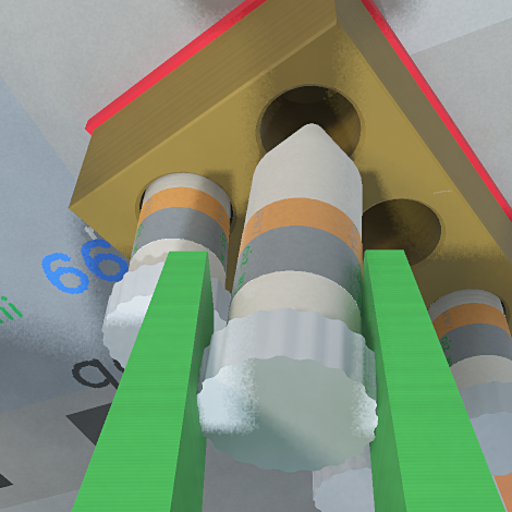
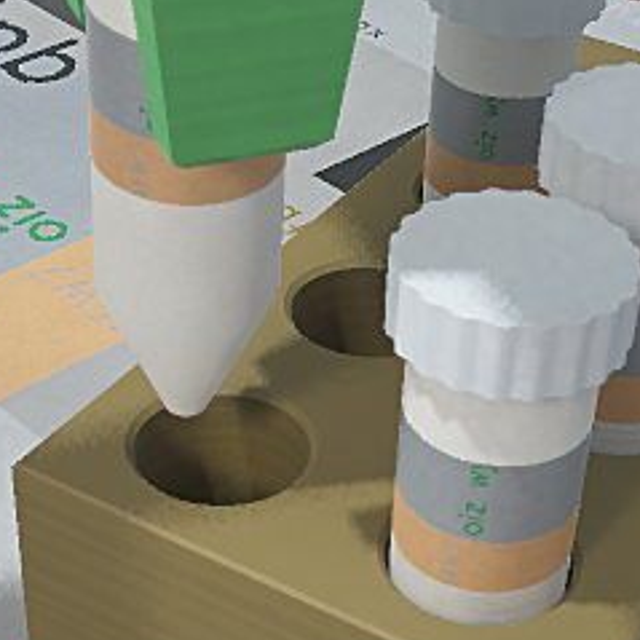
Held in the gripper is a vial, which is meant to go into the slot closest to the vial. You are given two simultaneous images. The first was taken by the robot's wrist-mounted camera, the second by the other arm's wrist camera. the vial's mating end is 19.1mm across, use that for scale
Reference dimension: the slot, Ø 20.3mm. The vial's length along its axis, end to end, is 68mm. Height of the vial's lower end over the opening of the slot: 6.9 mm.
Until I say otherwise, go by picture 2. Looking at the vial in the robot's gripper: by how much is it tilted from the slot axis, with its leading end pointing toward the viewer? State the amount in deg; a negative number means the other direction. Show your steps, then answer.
If it were straight, the vial would be seen about 52° from end-on
It's seen about 48° from end-on
Its tail end leans 52 - 48 = 4° toward the viewer, so its leading end points away from the viewer
=> -4
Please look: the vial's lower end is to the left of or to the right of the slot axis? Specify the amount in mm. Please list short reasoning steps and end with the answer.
Leading end at x=186, y=401, slot at x=221, y=442
Gap along the axis ≈ 6.9 mm
Pushed straight in, it lands at x=186, y=450
Its miss has a component of 35.1 px to the left
Scale that way ≈ 8.85 px/mm
Offset = 35.1 / 8.85 = 4.0 mm
=> left, 4.0 mm
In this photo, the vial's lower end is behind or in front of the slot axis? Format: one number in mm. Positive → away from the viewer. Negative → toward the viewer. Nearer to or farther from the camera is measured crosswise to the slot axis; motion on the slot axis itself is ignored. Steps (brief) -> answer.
Picture 2: leading end at x=186, y=401, slot at x=221, y=442
Picture 1: leading end at x=311, y=134, slot at x=310, y=134
Let g be the gap along the axis, d the offset away from picture 2's camera, and s the offset to the right in picture 2
s ≈ -4.0 mm
In picture 2 it looks 4.5 mm out along the axis: 0.78 g + 0.63 d + 0.01 s = 4.5
In picture 1 it looks 0.2 mm across the axis (right is positive): 0.93 d - 0.37 s = 0.2
Solving: g = 6.9 mm, d = -1.4 mm
=> -1.4
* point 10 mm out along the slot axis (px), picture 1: x=312, y=162
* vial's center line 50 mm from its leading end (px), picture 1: x=294, y=321
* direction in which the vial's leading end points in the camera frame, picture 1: [0.06, -0.70, 0.71]
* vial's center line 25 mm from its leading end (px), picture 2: x=188, y=217
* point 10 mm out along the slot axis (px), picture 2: x=221, y=372
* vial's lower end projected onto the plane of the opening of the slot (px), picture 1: x=310, y=115
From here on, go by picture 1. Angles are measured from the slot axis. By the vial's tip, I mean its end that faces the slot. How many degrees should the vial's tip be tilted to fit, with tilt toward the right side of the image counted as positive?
-4°
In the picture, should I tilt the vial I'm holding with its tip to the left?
Yes
